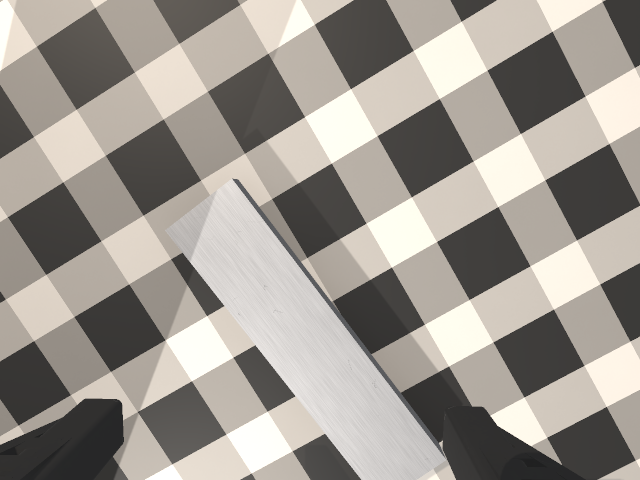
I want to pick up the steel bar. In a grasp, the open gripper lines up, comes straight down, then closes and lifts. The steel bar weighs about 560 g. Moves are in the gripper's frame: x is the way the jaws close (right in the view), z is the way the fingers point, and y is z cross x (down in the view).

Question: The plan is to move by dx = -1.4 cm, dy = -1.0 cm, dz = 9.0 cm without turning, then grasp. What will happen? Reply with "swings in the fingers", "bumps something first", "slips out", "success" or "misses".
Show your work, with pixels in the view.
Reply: Open fingertips: (187, 292) and (357, 294)
Their height above the table: 0.7 cm
Way in: clear.
The fingers overlap it by 0.6 cm from their tips.
Width at the pads: 5.2 cm
Once gripped, the pads press on it about 30° from head-on.
Weight: about 560 g
Center of mass: (309, 343), 2.9 cm horizontally from the middle of where it's gripped
That's more twist than the pads can resist.
Answer: swings in the fingers
